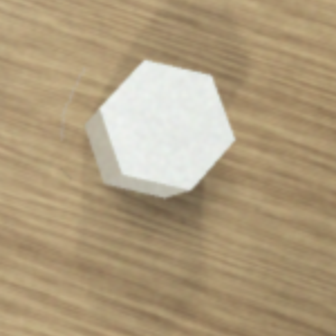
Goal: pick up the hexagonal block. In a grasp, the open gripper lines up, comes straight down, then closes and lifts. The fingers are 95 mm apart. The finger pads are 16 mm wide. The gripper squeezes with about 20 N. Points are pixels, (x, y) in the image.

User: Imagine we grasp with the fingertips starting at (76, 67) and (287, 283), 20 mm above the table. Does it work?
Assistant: Yes
